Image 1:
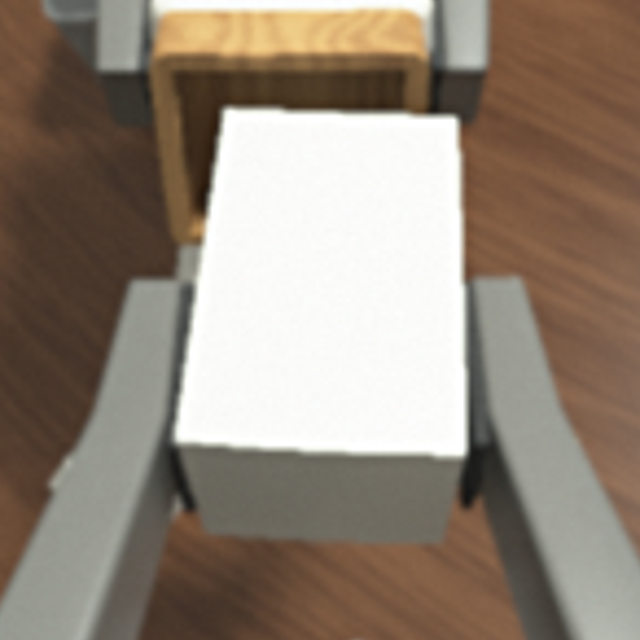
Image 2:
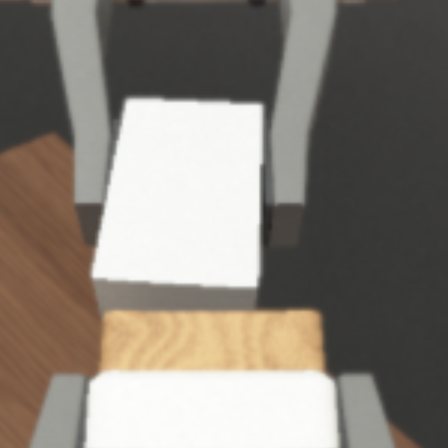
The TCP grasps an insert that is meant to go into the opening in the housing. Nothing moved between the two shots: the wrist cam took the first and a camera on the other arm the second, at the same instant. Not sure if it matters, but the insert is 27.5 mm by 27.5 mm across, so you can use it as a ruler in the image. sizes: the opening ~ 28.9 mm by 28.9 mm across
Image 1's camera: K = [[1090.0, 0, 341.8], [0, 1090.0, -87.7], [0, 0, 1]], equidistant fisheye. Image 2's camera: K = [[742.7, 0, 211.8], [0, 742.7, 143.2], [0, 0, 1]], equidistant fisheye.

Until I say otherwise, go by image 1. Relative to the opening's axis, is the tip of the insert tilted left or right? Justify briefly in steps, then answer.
Tip at (340, 185)
30 mm back along its center line: (328, 392)
If it were straight, that would be at (345, 372)
The difference has a component of 16.2 px left
At about 9.1 px/mm, that's 16.2 / 9.1 = 1.8 mm
Its tail end leans asin(1.8 / 30) = 3° that way, so its tip points right
Answer: right
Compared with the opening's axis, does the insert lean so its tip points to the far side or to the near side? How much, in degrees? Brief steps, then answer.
Tip at (340, 185)
30 mm back along its center line: (328, 392)
If it were straight, that would be at (345, 372)
The difference has a component of 22.1 px to the far side
At about 5.15 px/mm, that's 22.1 / 5.15 = 4.3 mm
Its tail end leans asin(4.3 / 30) = 8° that way, so its tip points to the near side
Answer: near side, 8°
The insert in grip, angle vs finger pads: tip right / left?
right
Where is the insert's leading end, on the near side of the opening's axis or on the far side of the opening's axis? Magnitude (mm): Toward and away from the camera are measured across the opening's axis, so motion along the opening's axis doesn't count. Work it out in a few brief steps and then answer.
Image 1: tip at (340, 185), opening at (291, 158)
Image 2: tip at (176, 323), opening at (212, 348)
Let g be the gap along the axis, d the offset away from image 1's camera, and s the offset to the right in image 1
s ≈ 6.4 mm
In image 1 it looks 3.4 mm out along the axis: 0.68 g + 0.74 d - 0.02 s = 3.4
In image 2 it looks 4.5 mm out along the axis: 0.94 g - 0.33 d = 4.5
Solving: g = 4.9 mm, d = 0.3 mm
Answer: far side, 0.3 mm
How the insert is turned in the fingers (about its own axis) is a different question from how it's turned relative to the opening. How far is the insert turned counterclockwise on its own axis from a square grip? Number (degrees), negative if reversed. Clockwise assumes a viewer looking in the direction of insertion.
0
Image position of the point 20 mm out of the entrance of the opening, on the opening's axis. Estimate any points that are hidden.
(288, 270)
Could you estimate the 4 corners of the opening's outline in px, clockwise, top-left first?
(173, 72), (405, 71), (397, 232), (191, 232)
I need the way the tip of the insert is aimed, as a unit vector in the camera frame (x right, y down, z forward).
[0.04, -0.61, 0.79]
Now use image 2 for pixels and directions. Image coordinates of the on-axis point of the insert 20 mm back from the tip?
(185, 235)
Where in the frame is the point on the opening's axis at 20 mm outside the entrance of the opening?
(212, 248)
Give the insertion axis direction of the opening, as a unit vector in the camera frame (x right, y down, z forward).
[0.00, 0.82, -0.58]
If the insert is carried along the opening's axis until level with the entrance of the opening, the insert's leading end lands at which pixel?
(176, 349)
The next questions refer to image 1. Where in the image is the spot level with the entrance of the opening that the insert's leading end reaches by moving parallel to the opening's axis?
(340, 159)
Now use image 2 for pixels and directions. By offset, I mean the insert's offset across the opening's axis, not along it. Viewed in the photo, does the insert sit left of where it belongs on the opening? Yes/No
Yes
